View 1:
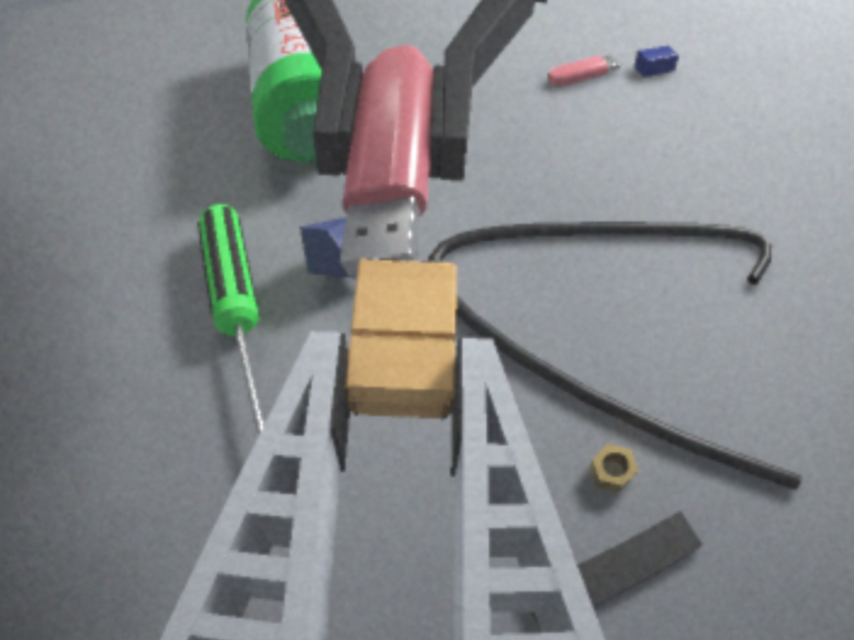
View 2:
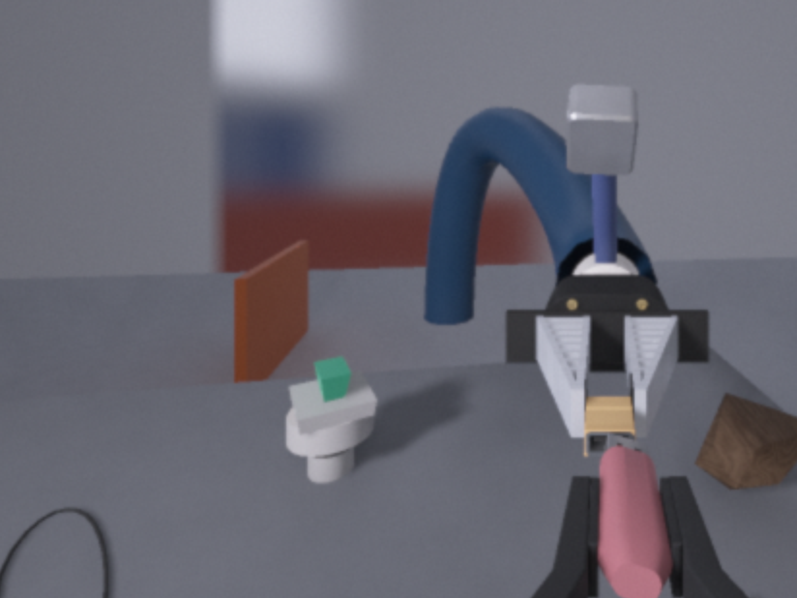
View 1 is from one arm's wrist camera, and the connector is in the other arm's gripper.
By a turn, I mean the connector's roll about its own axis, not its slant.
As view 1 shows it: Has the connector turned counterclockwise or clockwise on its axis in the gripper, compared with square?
counterclockwise

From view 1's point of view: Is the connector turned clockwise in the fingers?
no

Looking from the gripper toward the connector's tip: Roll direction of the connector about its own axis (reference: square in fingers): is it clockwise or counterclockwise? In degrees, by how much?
clockwise, 17°
